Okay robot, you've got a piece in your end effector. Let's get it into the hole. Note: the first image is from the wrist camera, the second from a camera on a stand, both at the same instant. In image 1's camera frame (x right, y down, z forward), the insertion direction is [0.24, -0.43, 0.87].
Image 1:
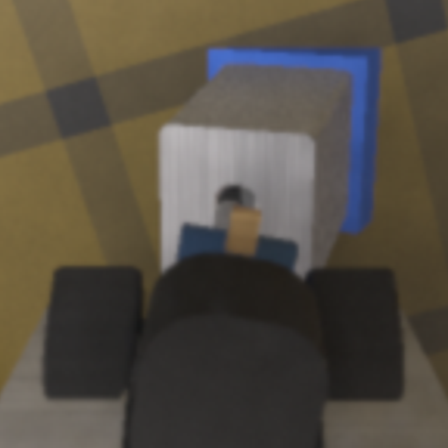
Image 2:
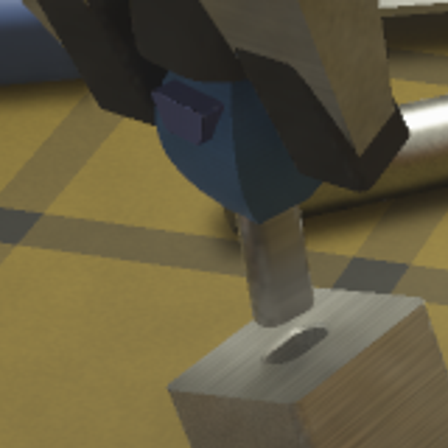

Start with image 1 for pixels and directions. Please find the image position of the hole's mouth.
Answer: (235, 217)

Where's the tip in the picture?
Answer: (227, 226)

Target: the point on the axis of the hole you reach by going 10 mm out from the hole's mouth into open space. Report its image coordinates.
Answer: (214, 249)

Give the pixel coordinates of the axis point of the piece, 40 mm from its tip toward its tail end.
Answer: (227, 392)

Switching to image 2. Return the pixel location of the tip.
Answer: (284, 311)

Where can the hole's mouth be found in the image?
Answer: (296, 343)

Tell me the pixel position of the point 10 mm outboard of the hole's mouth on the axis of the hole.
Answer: (262, 252)

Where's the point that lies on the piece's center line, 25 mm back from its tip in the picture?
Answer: (246, 82)

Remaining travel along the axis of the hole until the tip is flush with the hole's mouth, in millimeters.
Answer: 3.4 mm

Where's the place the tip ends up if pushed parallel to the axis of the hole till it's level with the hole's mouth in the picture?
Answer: (295, 342)

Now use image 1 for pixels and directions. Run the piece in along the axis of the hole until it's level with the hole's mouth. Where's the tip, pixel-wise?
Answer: (234, 216)

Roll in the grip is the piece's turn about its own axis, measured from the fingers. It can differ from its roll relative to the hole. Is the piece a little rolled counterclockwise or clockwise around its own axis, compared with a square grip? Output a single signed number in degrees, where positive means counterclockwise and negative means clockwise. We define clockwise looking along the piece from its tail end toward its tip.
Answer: -9.6

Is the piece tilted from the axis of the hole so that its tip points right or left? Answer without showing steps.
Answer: Left

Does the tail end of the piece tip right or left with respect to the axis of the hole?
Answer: Right
